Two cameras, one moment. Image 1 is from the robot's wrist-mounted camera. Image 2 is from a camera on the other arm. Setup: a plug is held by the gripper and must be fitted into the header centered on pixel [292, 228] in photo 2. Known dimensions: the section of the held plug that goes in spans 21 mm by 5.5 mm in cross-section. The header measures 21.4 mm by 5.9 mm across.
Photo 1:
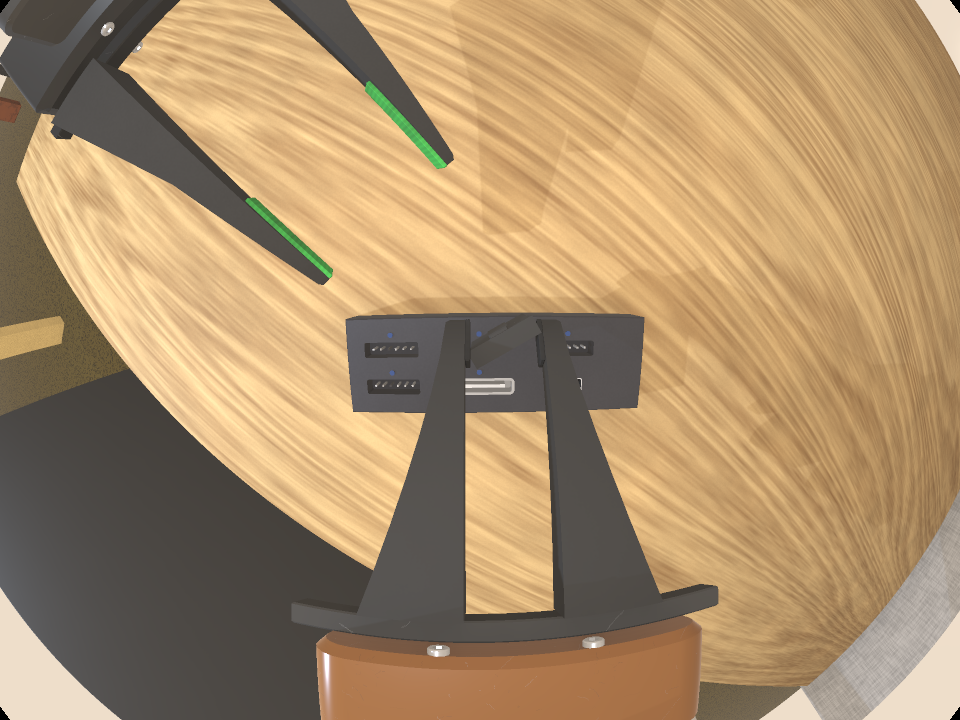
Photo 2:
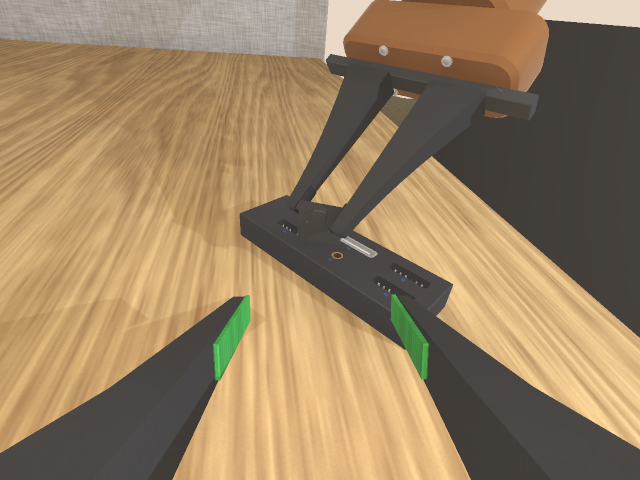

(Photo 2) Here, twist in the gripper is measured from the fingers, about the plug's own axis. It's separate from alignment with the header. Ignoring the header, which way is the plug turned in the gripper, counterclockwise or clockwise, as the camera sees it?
It's turned counterclockwise in the gripper.
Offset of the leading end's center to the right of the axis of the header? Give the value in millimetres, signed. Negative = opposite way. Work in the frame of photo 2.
+14.4
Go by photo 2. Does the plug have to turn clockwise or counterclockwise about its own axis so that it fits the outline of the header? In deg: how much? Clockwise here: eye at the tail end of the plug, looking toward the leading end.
clockwise, 30°
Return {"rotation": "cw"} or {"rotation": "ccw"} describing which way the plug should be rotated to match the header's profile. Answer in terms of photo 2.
{"rotation": "cw"}
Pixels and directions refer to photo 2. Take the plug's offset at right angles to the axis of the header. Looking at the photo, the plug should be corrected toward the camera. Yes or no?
No
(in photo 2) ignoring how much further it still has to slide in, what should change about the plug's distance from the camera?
make it farther
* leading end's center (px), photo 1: (500, 334)
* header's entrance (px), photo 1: (567, 348)
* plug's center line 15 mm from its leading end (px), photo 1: (503, 340)
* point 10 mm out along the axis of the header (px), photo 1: (573, 353)
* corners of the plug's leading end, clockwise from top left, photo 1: (470, 342), (522, 312), (530, 326), (478, 355)
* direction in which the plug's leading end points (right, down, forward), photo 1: [0.00, -0.20, 0.98]
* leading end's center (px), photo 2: (318, 239)
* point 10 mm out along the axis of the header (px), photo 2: (292, 212)
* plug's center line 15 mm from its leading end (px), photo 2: (321, 213)
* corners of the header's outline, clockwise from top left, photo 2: (275, 222), (283, 218), (309, 234), (301, 238)
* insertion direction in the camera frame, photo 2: [-0.07, 0.82, 0.57]
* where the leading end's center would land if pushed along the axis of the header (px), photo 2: (317, 254)
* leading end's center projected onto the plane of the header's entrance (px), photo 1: (499, 331)
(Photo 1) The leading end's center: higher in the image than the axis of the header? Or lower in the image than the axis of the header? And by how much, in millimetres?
higher, 6.5 mm
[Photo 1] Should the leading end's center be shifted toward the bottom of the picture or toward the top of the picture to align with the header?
down
